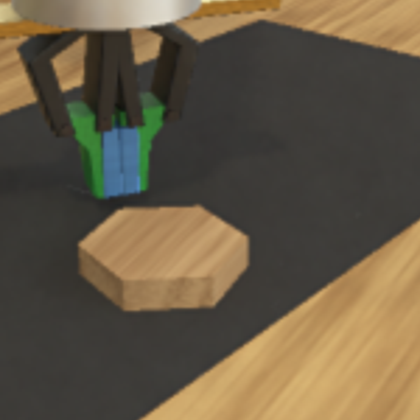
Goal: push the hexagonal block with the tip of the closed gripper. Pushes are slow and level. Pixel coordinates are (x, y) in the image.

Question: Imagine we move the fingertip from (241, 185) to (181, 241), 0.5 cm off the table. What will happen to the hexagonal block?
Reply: It slides along with almost no turn.
